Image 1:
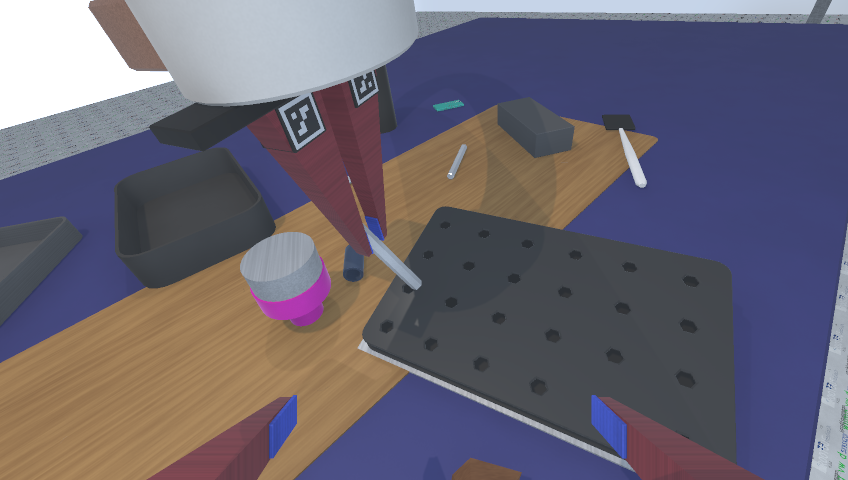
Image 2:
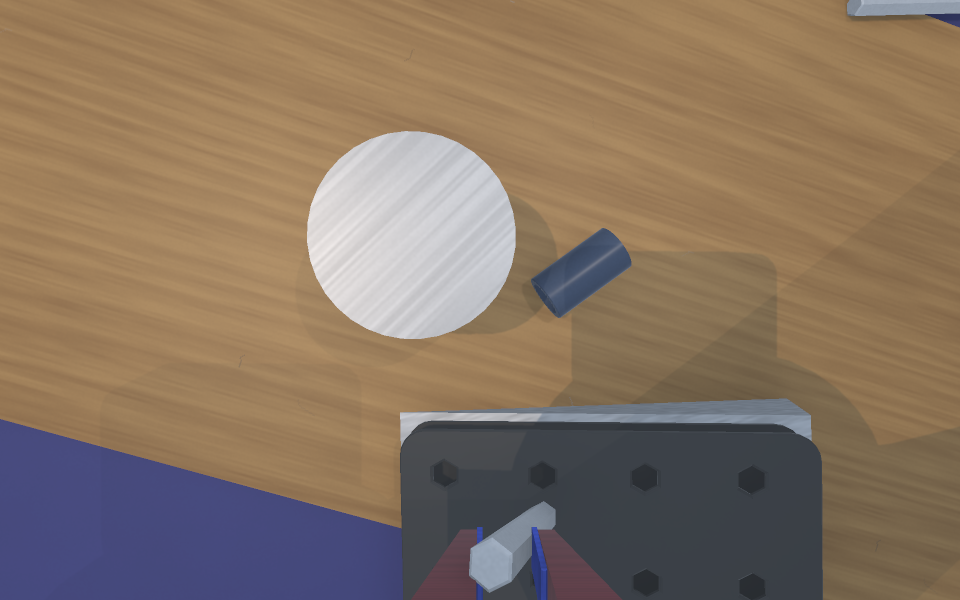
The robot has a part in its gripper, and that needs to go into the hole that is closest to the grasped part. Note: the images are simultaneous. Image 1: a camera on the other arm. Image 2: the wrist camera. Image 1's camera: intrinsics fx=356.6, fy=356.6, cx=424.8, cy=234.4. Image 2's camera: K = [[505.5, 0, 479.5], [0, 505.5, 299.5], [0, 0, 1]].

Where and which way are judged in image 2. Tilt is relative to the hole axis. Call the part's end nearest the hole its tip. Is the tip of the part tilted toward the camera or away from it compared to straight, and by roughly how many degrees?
Away from the camera, 18°
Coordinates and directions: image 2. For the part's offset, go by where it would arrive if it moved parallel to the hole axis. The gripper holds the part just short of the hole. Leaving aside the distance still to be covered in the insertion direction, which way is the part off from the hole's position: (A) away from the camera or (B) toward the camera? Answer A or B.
A
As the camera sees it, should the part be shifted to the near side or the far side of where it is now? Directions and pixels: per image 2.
the near side
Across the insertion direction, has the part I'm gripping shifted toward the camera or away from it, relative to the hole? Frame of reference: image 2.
It has shifted away from the camera.
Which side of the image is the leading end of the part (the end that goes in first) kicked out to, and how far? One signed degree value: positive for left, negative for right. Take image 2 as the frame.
-7°
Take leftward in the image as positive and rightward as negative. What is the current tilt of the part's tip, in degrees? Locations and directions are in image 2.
-7°
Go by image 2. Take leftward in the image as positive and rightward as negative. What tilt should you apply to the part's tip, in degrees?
7°
